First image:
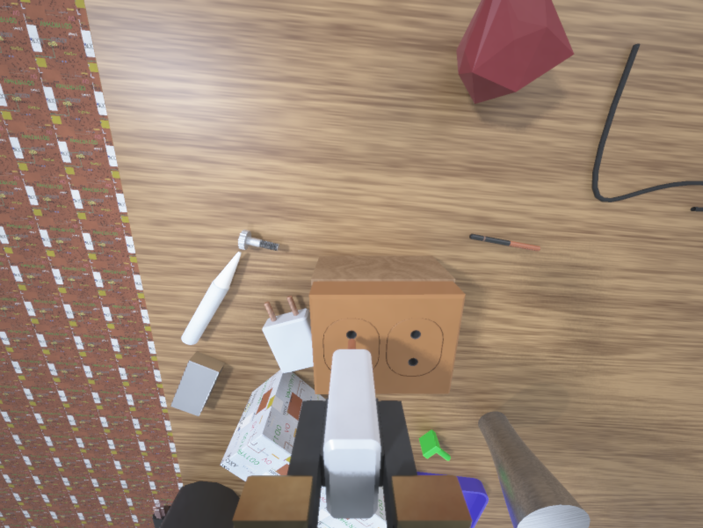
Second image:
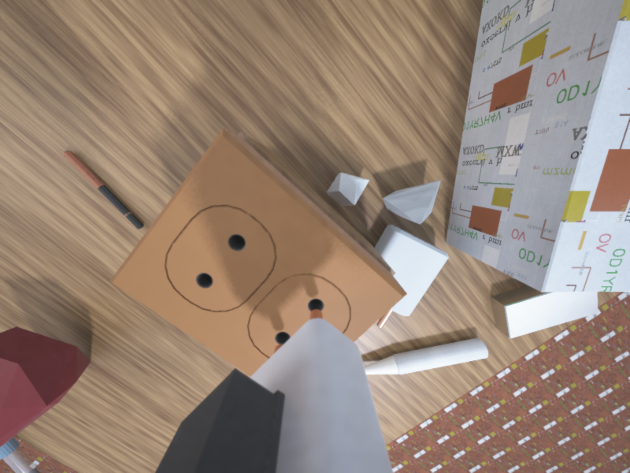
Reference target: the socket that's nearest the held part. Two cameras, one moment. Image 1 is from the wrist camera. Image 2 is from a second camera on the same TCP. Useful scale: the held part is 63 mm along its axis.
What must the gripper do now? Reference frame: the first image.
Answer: It's lined up and straight, so push it straight in.
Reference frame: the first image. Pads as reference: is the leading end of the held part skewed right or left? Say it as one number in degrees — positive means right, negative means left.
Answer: 0.0
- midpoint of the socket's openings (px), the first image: (351, 348)
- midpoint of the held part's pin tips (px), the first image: (351, 356)
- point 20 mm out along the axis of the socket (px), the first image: (351, 374)
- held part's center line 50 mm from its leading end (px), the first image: (352, 445)
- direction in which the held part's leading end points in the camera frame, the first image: [0.00, -0.33, 0.94]
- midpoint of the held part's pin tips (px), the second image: (298, 331)
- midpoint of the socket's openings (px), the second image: (299, 322)
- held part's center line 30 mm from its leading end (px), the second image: (290, 418)
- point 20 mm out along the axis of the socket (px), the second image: (295, 364)
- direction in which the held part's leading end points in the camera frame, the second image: [-0.01, -0.26, 0.96]
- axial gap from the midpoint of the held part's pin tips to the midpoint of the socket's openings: 0.0058 m
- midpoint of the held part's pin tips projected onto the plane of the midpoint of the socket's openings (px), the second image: (299, 321)
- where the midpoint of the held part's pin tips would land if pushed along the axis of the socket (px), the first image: (351, 349)
